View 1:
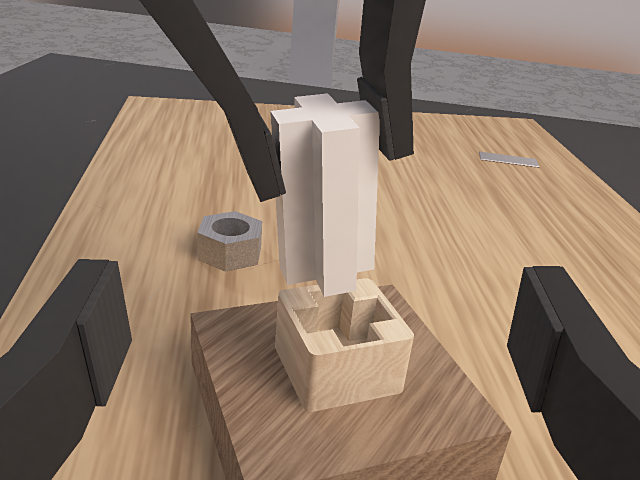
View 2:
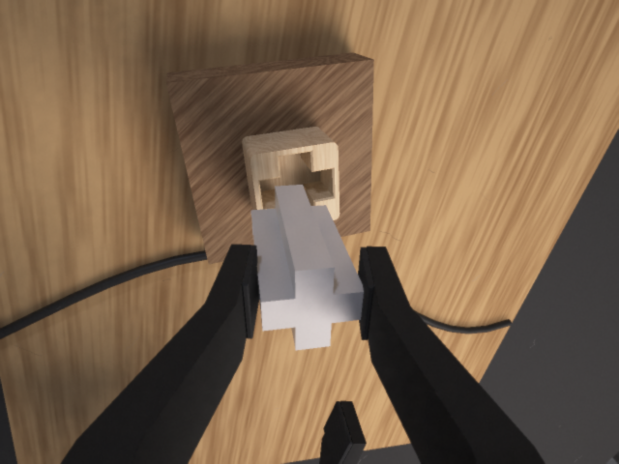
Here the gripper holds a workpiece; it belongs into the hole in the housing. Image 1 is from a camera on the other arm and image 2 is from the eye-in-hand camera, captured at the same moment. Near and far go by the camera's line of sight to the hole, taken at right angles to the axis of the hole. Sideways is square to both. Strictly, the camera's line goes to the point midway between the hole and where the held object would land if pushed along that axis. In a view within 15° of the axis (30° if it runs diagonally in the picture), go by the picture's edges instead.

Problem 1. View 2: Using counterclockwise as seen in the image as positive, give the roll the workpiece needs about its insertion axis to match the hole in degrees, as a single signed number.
4.2
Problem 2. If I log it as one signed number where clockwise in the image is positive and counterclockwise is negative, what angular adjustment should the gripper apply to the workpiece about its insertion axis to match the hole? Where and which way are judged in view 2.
-4.2°
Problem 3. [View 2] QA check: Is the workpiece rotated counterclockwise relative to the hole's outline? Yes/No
No
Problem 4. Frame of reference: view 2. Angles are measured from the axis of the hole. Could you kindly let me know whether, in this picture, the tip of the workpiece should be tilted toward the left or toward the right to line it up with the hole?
The tip should be tilted toward the left.
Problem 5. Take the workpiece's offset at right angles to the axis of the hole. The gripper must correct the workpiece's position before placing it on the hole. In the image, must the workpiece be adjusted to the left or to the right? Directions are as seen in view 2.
To the right
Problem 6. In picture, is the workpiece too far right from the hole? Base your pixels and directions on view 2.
No
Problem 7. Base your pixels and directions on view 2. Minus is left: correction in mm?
9.3 mm
